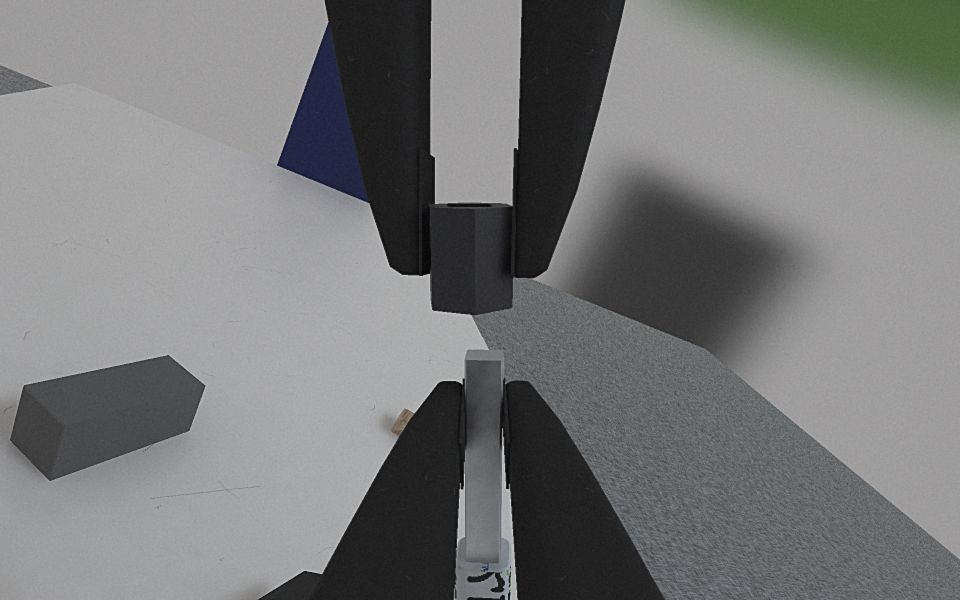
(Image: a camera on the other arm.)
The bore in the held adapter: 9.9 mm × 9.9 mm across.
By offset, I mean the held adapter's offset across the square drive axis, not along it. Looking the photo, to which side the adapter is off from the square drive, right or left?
Left

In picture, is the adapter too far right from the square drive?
No

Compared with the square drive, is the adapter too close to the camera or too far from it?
Too close

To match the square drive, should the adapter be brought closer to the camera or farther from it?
Farther

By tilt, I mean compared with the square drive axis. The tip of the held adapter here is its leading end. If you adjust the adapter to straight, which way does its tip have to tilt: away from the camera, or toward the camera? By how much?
Toward the camera, 3 degrees

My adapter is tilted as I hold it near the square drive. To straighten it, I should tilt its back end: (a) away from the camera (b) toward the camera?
a
